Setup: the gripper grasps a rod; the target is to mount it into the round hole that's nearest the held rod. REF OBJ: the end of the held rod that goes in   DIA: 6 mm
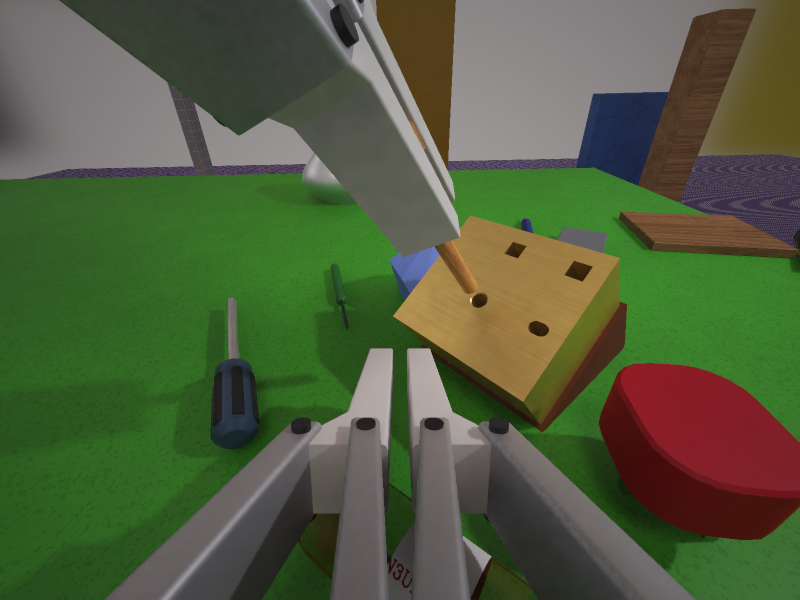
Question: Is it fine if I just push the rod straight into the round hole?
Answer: Yes. It's lined up and straight, so push it straight in.
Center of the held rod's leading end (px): (470, 287)
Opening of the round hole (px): (478, 299)
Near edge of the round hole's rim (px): (482, 305)
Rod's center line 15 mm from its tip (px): (457, 266)
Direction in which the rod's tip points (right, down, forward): [0.47, 0.48, 0.74]
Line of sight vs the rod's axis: 36.4°
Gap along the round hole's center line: 11 mm
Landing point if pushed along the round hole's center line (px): (478, 300)
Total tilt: 0.4°
